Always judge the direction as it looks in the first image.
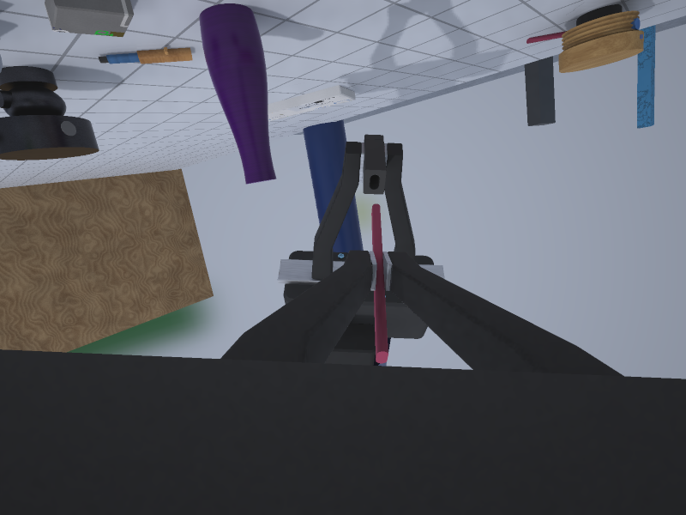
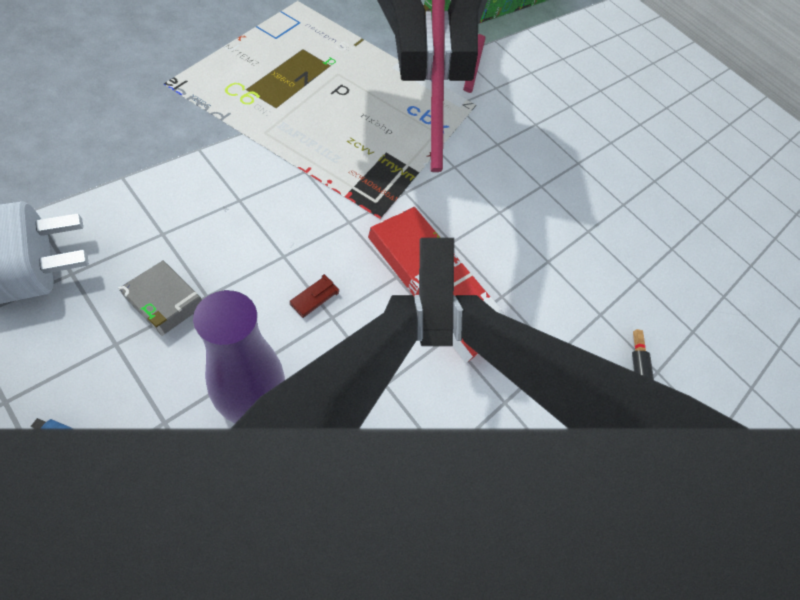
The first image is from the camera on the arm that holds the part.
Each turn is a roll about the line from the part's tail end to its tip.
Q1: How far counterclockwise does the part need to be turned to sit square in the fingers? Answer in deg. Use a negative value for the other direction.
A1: 0
